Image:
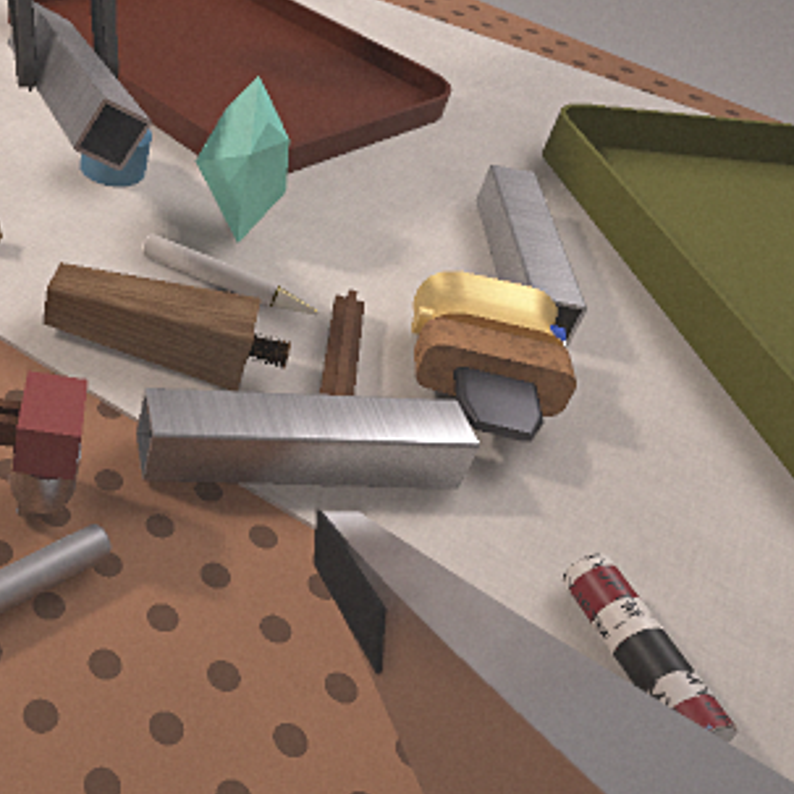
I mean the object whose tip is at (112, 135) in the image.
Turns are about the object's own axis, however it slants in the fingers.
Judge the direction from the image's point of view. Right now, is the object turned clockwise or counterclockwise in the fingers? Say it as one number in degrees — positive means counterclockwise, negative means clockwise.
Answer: -27
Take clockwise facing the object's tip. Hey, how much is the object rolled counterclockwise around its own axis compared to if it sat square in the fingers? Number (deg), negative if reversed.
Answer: -27
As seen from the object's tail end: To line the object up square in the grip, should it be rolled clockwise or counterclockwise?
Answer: clockwise
